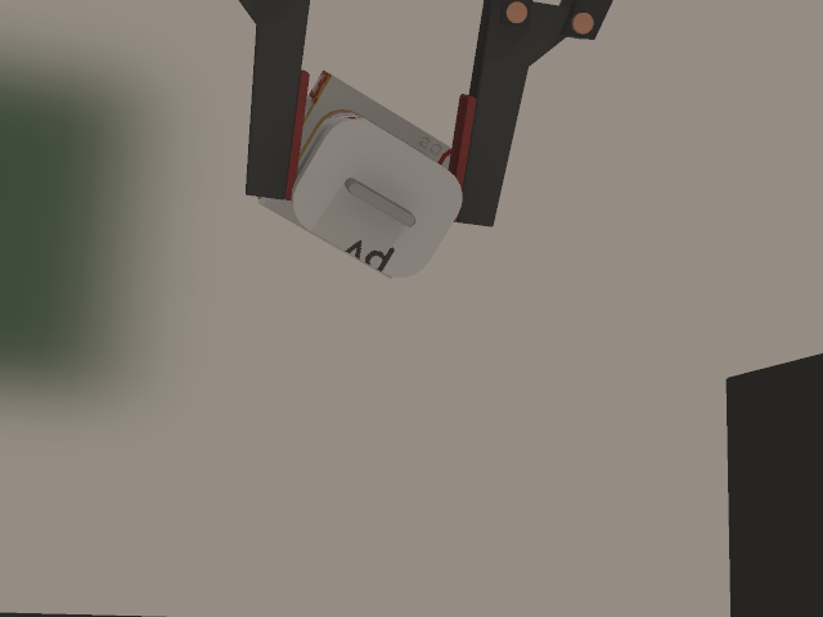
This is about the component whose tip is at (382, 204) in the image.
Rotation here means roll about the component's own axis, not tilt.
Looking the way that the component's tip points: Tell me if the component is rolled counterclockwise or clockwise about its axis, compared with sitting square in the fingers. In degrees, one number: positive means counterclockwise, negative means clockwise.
23
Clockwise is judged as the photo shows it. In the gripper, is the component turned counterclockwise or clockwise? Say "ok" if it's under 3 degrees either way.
Clockwise
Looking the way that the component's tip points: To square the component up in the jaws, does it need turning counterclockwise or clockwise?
Clockwise
